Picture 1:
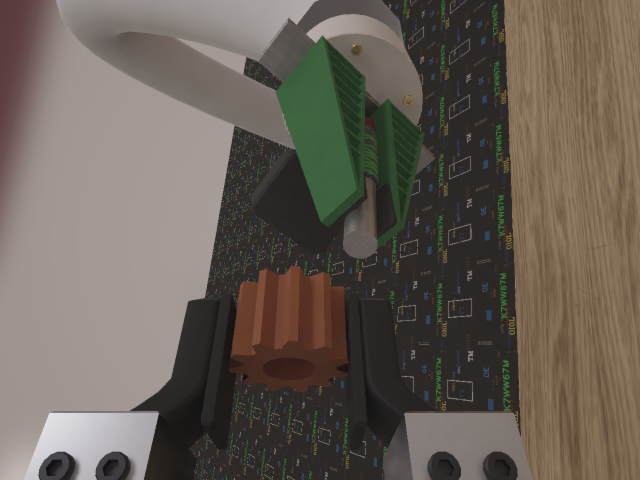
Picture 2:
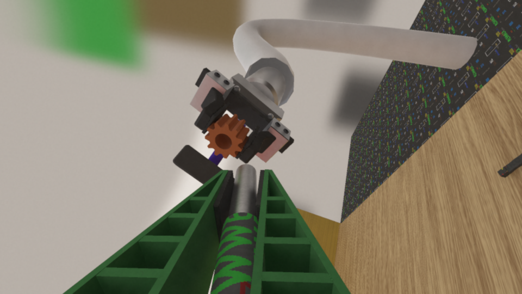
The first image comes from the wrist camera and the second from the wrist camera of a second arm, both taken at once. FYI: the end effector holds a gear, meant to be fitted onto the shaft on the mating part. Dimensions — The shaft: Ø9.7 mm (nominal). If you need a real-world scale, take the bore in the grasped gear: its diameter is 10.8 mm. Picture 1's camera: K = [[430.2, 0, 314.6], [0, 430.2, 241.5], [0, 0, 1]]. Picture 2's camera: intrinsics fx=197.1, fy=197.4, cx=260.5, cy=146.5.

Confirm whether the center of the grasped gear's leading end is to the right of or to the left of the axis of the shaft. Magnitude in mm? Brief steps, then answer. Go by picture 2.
Leading end at (223, 141), shaft at (246, 173)
Gap along the axis ≈ 29.7 mm
Pushed straight on, it lands at (214, 163)
Its miss has a component of 33.3 px left
Scale that way ≈ 2.15 px/mm
Offset = 33.3 / 2.15 = 15.5 mm
Answer: 15.5 mm left

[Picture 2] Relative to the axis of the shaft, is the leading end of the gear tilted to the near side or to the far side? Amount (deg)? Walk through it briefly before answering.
Leading end at (223, 141)
10 mm back along its center line: (229, 134)
If it were straight, that would be at (225, 136)
The difference has a component of 3.0 px to the near side
At about 1.46 px/mm, that's 3.0 / 1.46 = 2.1 mm
Its tail end leans asin(2.1 / 10) = 12° that way, so its leading end points to the far side
Answer: 12 degrees to the far side

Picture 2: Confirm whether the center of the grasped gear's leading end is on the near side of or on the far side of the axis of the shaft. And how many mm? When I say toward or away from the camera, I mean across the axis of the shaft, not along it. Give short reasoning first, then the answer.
Leading end at (223, 141), shaft at (246, 173)
Gap along the axis ≈ 29.7 mm
Pushed straight on, it lands at (214, 163)
Its miss has a component of 2.8 px to the near side
Scale that way ≈ 1.91 px/mm
Offset = 2.8 / 1.91 = 1.5 mm
Answer: 1.5 mm to the near side

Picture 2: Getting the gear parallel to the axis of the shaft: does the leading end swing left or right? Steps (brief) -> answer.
Leading end at (223, 141)
10 mm back along its center line: (229, 134)
If it were straight, that would be at (225, 136)
The difference has a component of 3.1 px right
At about 1.57 px/mm, that's 3.1 / 1.57 = 2.0 mm
Its tail end leans asin(2.0 / 10) = 12° that way, so its leading end points left
Answer: Right
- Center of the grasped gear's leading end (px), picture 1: (292, 298)
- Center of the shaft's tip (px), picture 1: (360, 244)
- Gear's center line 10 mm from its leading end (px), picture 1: (290, 339)
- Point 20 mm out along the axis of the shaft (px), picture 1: (358, 291)
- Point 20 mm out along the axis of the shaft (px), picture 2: (247, 156)
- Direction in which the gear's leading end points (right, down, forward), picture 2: [-0.21, 0.49, -0.85]
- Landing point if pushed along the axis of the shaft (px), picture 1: (308, 226)

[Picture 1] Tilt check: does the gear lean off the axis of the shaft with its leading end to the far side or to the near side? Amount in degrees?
15 degrees to the near side
